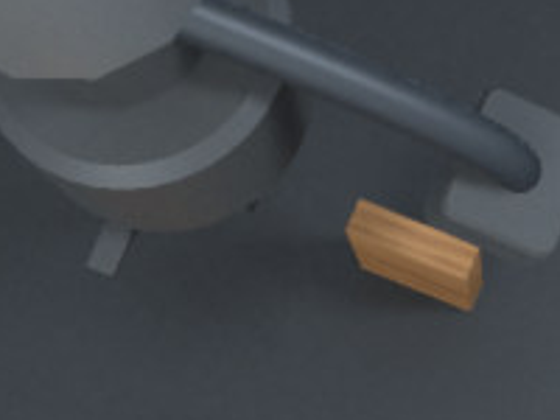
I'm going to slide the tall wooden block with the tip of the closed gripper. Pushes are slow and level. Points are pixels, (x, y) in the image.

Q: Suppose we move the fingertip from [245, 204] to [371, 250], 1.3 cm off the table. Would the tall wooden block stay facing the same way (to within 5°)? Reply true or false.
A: true
